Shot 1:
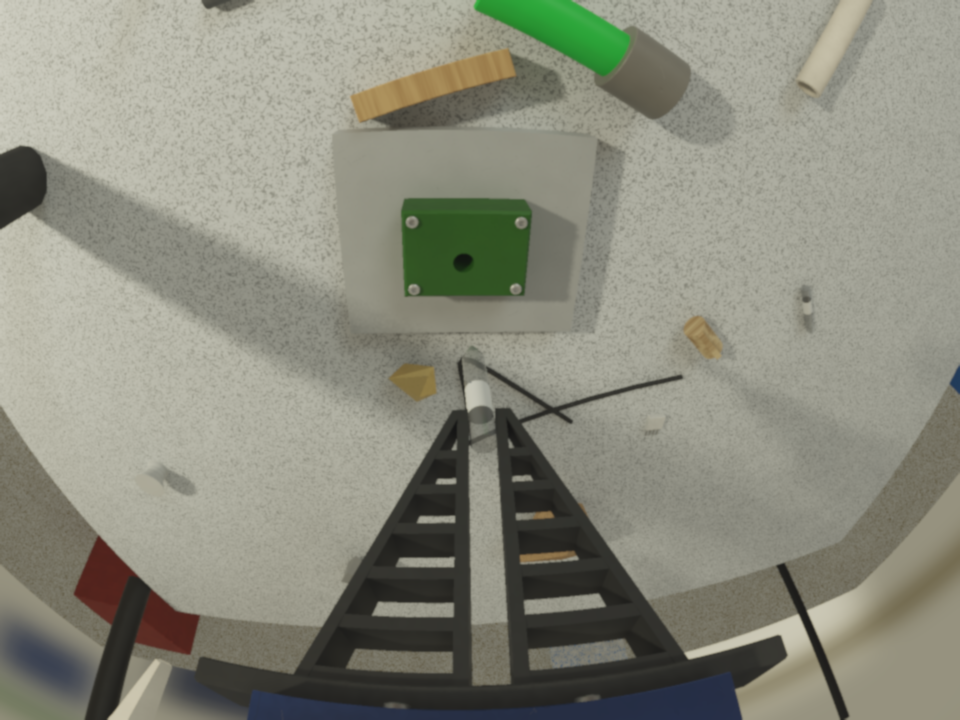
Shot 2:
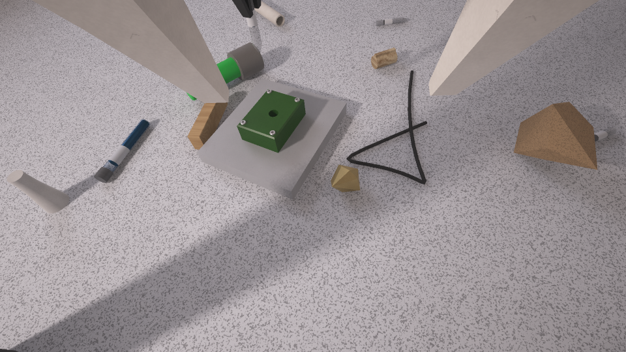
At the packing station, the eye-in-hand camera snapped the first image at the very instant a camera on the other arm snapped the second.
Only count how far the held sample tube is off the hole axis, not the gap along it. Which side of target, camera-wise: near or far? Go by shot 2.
Near.
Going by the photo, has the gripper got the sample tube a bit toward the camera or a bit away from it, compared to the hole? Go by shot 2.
A bit toward the camera, 1.1 mm.
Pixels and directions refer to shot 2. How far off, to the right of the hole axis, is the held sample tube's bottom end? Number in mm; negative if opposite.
0.4
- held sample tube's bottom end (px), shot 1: [471, 347]
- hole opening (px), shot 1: [463, 263]
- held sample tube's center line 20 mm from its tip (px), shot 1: [476, 380]
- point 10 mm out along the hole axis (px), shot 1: [464, 271]
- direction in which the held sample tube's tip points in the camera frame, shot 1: [-0.08, -0.58, 0.81]
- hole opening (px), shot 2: [273, 113]
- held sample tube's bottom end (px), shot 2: [259, 51]
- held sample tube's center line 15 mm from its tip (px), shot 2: [255, 35]
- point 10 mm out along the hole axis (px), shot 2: [271, 106]
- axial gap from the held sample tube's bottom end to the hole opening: 75.6 mm
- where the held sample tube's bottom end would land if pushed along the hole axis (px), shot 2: [274, 113]
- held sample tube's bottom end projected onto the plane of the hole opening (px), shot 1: [462, 264]
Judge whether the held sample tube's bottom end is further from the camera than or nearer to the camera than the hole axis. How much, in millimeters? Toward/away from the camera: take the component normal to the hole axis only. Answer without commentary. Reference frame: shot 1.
1.0 mm further
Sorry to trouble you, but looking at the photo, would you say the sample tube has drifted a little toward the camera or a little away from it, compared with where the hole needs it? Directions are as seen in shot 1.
away
